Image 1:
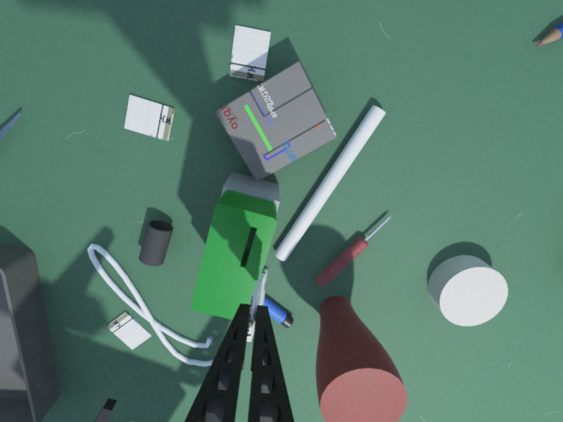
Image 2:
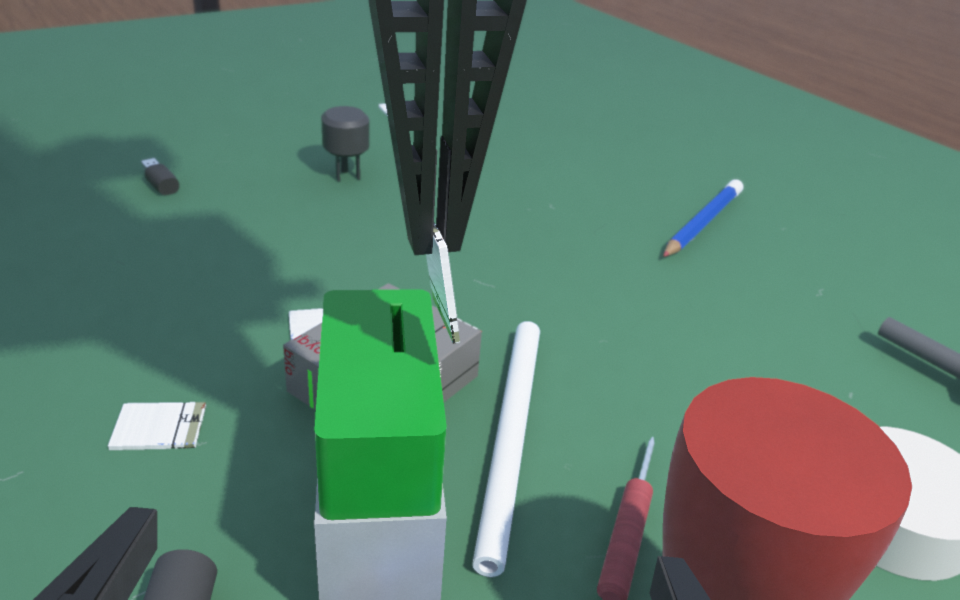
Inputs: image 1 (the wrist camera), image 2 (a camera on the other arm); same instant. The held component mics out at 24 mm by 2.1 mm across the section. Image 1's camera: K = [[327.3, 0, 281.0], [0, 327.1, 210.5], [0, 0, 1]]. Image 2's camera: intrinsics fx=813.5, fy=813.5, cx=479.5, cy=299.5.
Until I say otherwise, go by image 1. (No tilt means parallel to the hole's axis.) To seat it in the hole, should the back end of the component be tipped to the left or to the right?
right
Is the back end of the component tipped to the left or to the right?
left
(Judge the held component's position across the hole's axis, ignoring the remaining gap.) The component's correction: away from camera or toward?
Toward the camera.
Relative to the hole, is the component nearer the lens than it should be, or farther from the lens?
Farther
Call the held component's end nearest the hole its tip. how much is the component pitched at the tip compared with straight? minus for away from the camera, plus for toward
-1.7°
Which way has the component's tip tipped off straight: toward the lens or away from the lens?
Away from the lens, by 1.7°.
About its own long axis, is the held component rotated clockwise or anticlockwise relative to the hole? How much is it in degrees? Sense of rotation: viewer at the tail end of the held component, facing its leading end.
Anticlockwise, 9.6°
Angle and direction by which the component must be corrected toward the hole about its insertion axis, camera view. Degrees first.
9.6° clockwise
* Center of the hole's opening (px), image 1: (248, 247)
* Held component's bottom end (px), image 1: (264, 285)
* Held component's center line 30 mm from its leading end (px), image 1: (252, 316)
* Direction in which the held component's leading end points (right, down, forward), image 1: [0.14, -0.26, 0.96]
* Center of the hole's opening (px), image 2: (397, 326)
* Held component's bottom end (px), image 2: (446, 320)
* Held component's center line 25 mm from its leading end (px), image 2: (435, 247)
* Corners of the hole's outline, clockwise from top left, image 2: (391, 304), (400, 304), (403, 351), (393, 351)
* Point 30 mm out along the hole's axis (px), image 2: (398, 244)
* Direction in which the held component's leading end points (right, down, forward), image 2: [0.09, 0.81, 0.57]
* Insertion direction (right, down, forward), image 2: [-0.07, 0.82, 0.56]
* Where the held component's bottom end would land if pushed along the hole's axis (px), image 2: (444, 353)
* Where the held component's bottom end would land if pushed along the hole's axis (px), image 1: (264, 274)
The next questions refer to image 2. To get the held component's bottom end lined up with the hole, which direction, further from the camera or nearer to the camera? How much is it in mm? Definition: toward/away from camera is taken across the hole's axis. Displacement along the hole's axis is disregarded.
Further, 12.6 mm
